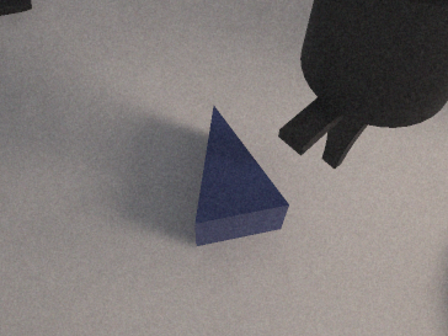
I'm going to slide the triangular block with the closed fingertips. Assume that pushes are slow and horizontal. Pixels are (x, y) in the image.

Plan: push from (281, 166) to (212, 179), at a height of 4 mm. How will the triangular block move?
It slides, and turns counterclockwise by about 35° (seen from above).
